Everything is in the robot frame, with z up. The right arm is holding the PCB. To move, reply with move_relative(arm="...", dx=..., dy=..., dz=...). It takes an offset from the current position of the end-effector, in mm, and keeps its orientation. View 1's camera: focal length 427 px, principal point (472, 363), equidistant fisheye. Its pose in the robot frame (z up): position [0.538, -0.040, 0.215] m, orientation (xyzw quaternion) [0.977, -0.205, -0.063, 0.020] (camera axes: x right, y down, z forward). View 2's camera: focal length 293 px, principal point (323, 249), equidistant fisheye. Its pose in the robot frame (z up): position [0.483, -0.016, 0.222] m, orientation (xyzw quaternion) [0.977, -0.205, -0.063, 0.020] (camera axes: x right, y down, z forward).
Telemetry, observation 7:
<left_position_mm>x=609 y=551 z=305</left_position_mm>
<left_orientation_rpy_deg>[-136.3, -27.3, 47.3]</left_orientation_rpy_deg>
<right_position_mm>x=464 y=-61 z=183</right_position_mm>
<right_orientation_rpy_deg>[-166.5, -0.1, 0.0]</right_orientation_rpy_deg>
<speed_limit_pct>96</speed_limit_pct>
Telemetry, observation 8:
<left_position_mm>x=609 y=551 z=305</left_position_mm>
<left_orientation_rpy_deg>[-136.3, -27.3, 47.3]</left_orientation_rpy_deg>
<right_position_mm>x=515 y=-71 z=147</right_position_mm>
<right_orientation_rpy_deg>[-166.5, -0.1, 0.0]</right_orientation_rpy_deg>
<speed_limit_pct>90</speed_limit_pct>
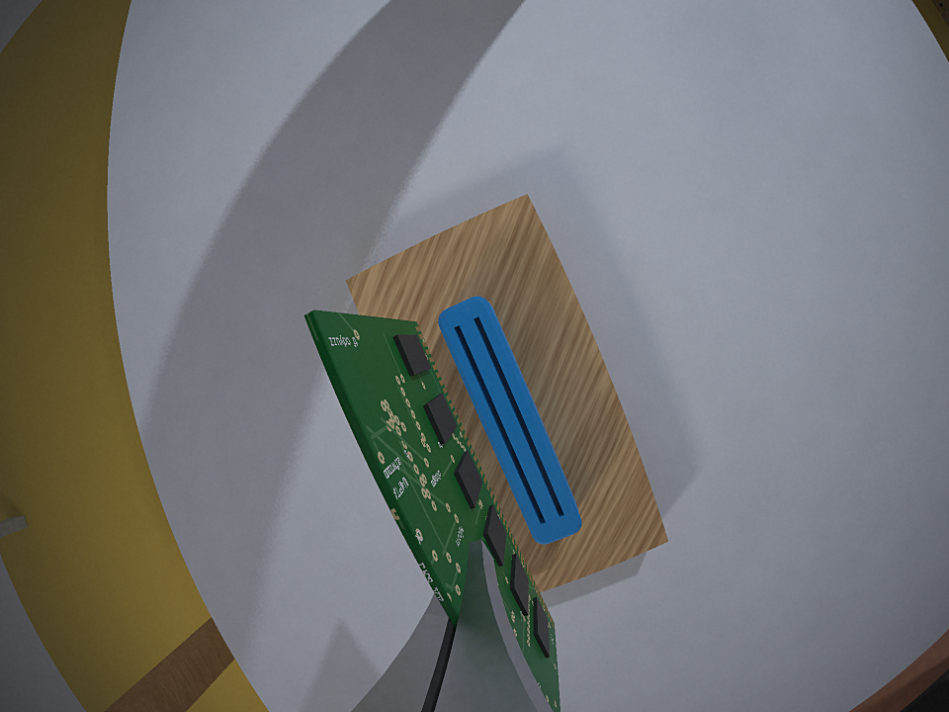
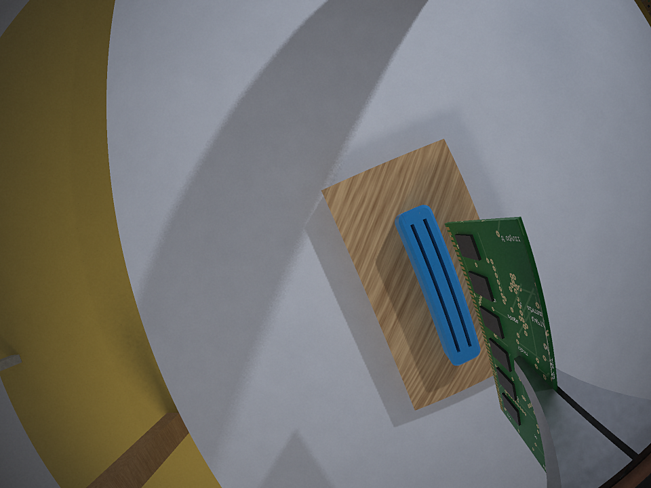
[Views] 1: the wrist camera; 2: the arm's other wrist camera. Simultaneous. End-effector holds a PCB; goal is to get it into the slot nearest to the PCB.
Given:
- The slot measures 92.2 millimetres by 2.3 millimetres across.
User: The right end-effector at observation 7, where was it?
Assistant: x=464 y=-61 z=183
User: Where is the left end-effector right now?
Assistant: x=609 y=551 z=305
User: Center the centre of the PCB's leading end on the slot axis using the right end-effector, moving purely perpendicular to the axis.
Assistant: move_relative(arm="right", dx=0, dy=0, dz=0)
